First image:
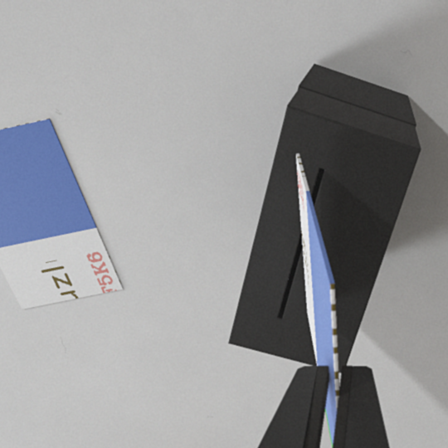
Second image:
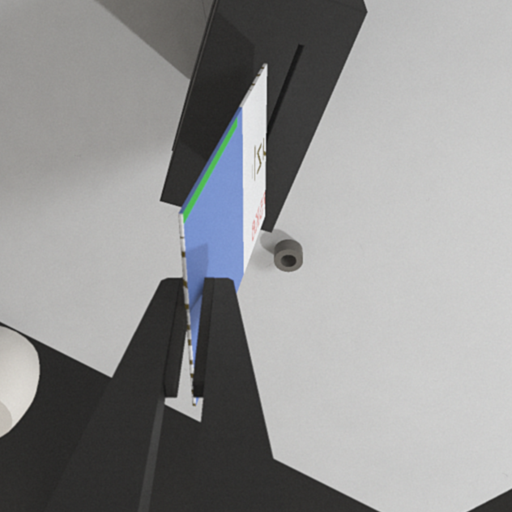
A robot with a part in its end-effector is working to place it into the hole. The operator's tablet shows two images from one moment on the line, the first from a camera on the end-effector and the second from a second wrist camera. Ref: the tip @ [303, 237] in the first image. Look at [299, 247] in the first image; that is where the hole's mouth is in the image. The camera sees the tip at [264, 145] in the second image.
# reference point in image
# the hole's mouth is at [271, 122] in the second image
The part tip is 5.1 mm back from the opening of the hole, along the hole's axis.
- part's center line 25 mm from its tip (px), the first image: [310, 272]
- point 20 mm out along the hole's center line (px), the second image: [270, 154]
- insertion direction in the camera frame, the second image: [0.03, -0.60, 0.80]
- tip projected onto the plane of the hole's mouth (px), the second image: [264, 137]
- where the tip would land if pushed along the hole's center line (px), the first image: [304, 232]

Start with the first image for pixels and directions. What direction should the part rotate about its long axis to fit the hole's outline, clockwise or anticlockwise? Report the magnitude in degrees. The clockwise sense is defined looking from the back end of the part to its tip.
clockwise, 18°

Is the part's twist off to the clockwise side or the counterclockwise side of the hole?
counterclockwise

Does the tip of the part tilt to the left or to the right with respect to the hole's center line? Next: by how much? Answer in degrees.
left, 10°

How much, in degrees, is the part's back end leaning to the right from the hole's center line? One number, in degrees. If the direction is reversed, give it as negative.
10

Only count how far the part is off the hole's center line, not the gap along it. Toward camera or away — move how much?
5.7 mm away from the camera.

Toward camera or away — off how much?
5.7 mm toward the camera.

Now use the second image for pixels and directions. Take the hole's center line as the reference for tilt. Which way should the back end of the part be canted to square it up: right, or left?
It should be canted right.

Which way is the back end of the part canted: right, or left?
It's canted left.
